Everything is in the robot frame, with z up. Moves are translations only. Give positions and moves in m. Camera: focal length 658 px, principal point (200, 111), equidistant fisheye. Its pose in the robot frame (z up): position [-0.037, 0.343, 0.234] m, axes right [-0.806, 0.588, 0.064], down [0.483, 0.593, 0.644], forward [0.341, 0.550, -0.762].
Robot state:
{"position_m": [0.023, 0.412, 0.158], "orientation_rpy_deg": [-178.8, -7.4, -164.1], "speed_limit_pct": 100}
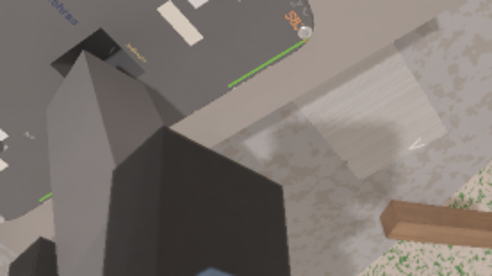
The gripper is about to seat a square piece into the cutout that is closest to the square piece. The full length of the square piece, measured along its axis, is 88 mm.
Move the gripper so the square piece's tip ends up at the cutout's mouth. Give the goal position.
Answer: [0.023, 0.412, 0.144]
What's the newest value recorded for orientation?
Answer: [-178.8, -7.4, -164.1]
